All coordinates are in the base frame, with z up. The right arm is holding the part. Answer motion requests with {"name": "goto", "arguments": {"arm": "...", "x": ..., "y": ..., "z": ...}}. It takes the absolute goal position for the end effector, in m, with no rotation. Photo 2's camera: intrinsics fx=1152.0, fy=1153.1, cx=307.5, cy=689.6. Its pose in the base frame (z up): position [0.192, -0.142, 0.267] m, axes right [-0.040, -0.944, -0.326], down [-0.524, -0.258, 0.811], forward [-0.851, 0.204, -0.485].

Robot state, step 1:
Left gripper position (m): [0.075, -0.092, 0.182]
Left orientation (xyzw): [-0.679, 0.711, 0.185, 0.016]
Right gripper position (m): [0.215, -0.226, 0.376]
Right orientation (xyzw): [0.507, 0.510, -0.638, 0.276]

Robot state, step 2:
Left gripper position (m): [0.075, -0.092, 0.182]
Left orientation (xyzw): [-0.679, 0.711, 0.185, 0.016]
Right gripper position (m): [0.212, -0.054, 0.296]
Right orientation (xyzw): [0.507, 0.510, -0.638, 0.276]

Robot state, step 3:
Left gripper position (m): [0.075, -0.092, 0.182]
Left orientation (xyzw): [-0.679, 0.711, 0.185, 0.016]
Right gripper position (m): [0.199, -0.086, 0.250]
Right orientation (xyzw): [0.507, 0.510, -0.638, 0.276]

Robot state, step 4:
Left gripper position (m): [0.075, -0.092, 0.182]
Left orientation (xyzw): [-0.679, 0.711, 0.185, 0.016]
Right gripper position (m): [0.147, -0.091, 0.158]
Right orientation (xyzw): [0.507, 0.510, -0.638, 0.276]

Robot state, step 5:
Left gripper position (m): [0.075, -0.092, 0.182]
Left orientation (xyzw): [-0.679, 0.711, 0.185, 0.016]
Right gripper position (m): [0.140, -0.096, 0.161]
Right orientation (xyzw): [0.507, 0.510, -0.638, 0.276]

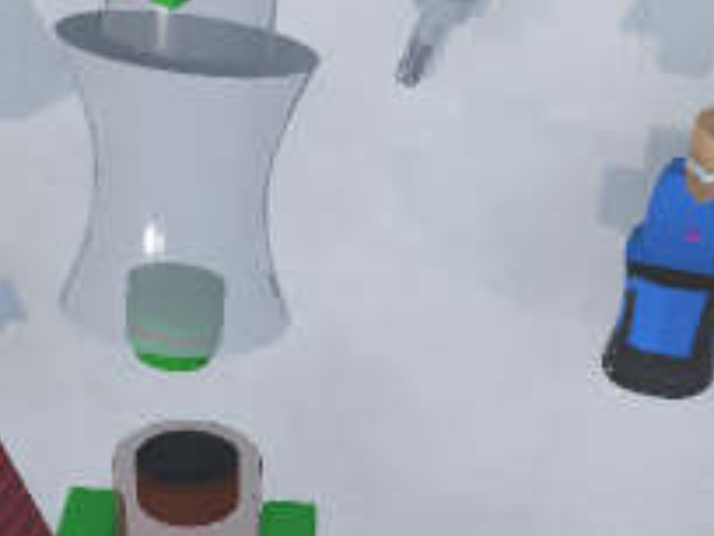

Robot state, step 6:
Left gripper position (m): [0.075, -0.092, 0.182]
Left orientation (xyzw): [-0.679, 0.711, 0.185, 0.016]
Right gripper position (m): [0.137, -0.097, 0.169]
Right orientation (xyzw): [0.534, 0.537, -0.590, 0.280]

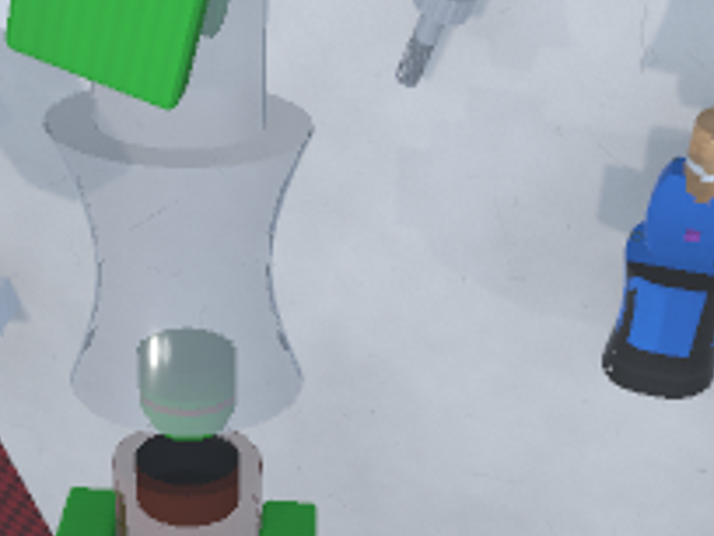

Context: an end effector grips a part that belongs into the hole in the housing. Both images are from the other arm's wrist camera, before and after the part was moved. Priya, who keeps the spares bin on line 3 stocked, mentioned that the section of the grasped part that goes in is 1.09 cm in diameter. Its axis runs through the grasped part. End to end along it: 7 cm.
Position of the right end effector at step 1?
[0.215, -0.226, 0.376]
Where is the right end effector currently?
[0.137, -0.097, 0.169]
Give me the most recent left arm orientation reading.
[-0.679, 0.711, 0.185, 0.016]
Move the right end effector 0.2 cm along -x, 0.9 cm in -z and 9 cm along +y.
{"name": "goto", "arguments": {"arm": "right", "x": 0.135, "y": -0.007, "z": 0.160}}
